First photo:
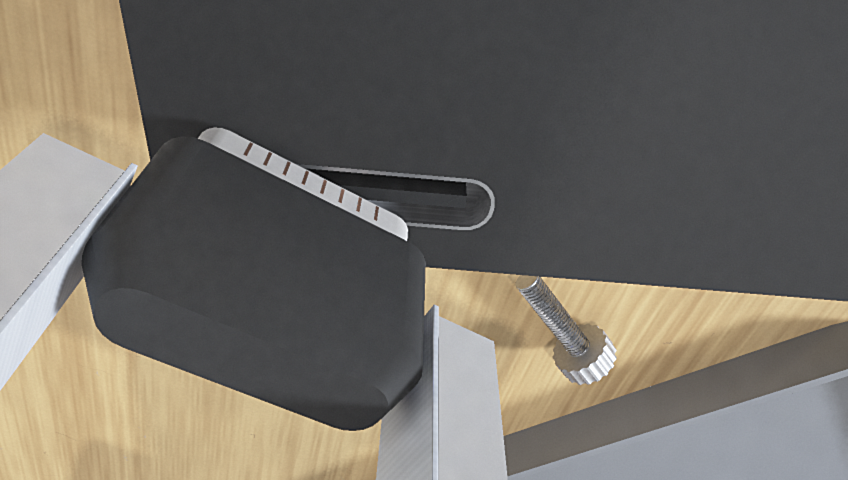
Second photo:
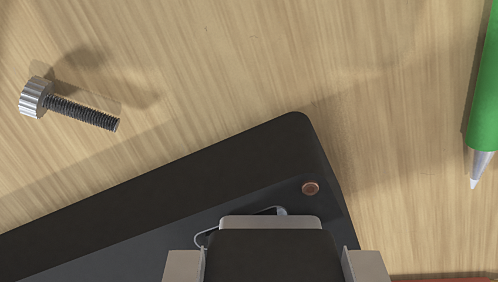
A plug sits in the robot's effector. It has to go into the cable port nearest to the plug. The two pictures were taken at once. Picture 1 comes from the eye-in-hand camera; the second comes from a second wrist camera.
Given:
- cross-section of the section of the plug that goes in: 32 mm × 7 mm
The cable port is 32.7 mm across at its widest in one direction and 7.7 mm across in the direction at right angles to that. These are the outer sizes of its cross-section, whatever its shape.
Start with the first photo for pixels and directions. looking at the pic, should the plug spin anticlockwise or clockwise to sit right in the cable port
anticlockwise
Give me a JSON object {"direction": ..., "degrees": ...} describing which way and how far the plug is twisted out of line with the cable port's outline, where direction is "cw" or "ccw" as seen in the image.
{"direction": "cw", "degrees": 26}
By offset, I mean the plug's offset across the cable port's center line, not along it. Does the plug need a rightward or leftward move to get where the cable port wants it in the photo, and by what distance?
Rightward, 10.1 mm
